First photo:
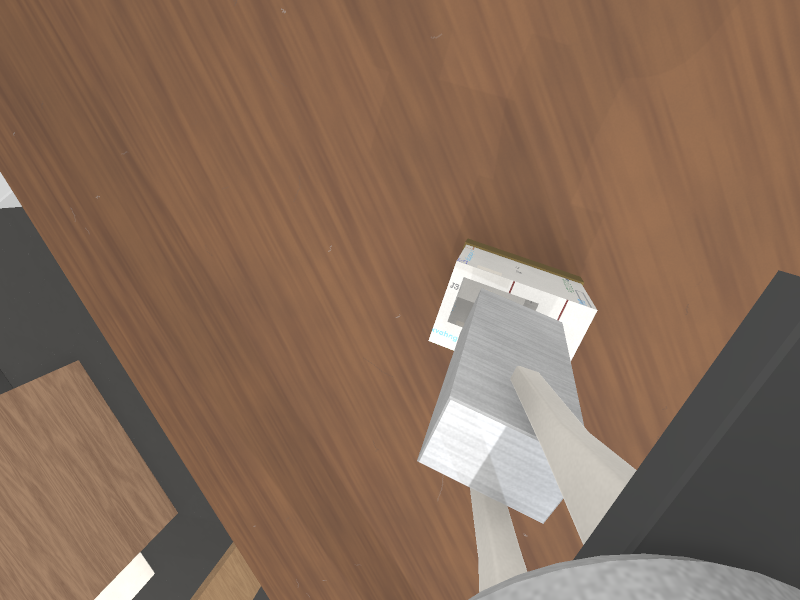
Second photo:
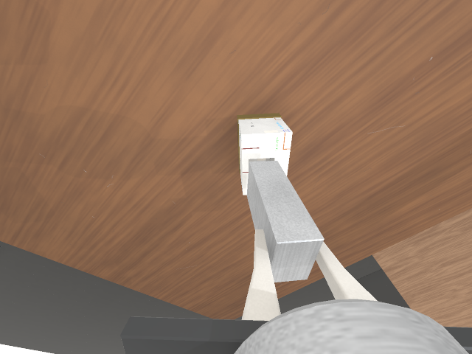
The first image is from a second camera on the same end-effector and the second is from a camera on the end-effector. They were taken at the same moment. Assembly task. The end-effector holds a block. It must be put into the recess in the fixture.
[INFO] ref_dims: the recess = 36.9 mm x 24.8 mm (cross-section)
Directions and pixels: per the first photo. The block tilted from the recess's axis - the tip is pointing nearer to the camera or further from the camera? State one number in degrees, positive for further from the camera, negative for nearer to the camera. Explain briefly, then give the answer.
Tip at (509, 327)
50 mm back along its center line: (503, 392)
If it were straight, that would be at (508, 384)
The difference has a component of 8.0 px further from the camera
At about 2.74 px/mm, that's 8.0 / 2.74 = 2.9 mm
Its tail end leans asin(2.9 / 50) = 3° that way, so its tip points nearer to the camera
Final answer: -3
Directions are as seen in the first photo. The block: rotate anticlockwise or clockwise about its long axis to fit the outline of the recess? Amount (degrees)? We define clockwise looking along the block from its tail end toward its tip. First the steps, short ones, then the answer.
Across its tip, its midline runs from (471, 311) to (547, 344)
Matched to the recess, that would run from (470, 313) to (548, 342)
So it's rolled about 4° clockwise
Final answer: anticlockwise, 4°
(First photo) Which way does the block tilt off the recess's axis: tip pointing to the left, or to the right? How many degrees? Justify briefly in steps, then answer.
Tip at (509, 327)
50 mm back along its center line: (503, 392)
If it were straight, that would be at (508, 384)
The difference has a component of 3.7 px to the left
At about 3.23 px/mm, that's 3.7 / 3.23 = 1.1 mm
Its tail end leans asin(1.1 / 50) = 1° that way, so its tip points to the right
Final answer: right, 1°
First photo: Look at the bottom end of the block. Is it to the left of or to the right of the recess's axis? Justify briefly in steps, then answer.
Tip at (509, 327), recess at (491, 313)
Gap along the axis ≈ 18.2 mm
Pushed straight in, it lands at (509, 313)
Its miss has a component of 18.0 px to the right
Scale that way ≈ 2.14 px/mm
Offset = 18.0 / 2.14 = 8.4 mm
Final answer: right
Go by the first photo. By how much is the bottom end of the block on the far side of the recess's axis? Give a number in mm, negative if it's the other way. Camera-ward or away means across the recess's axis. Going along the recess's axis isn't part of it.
-0.6
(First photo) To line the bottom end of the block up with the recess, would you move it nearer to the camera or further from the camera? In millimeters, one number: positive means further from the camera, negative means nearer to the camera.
0.6
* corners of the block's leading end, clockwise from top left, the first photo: (482, 288), (560, 322), (534, 364), (461, 332)
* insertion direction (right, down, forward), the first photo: [0.26, -0.30, 0.92]
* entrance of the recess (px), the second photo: (261, 174)
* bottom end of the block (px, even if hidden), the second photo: (261, 178)
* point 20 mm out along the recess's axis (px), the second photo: (264, 186)
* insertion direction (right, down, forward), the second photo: [-0.04, -0.55, 0.84]
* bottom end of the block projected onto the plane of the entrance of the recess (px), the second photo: (258, 168)
